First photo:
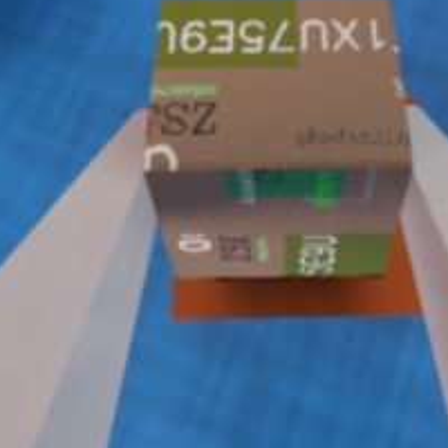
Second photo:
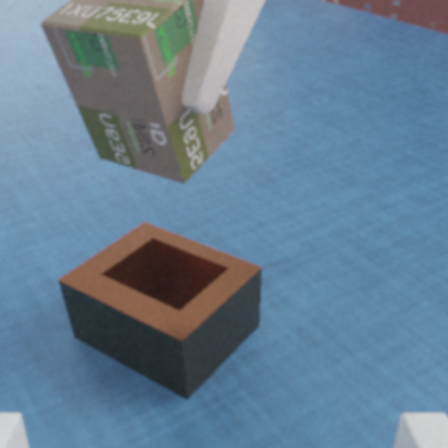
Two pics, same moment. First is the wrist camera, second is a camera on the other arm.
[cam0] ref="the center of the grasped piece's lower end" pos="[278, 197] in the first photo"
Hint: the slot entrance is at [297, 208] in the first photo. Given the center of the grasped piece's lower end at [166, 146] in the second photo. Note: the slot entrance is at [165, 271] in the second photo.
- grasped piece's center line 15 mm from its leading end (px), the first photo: [277, 141]
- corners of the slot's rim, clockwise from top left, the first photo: [218, 144], [373, 141], [382, 277], [216, 281]
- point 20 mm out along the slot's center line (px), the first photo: [296, 190]
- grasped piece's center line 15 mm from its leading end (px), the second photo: [145, 80]
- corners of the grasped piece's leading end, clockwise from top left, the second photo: [103, 159], [151, 113], [232, 132], [184, 184]
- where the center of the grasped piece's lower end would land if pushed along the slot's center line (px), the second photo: [177, 269]
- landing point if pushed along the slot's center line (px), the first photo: [284, 225]
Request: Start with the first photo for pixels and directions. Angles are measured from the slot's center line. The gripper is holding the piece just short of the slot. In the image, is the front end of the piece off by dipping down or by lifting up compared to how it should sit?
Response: down
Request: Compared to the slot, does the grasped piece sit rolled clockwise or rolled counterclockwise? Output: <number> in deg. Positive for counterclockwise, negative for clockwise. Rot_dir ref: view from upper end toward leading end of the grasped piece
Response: 0
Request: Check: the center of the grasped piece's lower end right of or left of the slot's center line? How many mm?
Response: 2 mm left
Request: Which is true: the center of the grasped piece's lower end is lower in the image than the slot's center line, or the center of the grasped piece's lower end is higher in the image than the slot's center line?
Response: lower
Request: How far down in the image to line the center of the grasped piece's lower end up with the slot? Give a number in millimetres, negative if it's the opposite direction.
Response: -3
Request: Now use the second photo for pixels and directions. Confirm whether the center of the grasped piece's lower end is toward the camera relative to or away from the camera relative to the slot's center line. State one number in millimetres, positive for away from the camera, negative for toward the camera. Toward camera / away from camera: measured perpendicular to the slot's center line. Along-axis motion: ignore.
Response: 0
